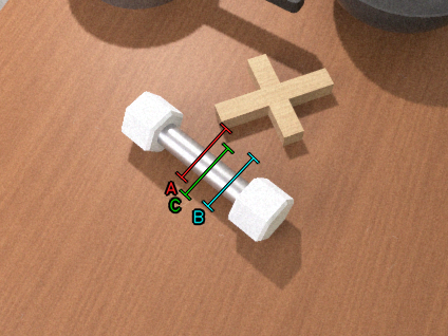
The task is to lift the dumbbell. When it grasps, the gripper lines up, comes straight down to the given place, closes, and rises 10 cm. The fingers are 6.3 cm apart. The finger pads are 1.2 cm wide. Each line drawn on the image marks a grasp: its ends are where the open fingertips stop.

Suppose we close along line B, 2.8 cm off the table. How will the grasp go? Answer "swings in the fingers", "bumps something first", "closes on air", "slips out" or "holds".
slips out
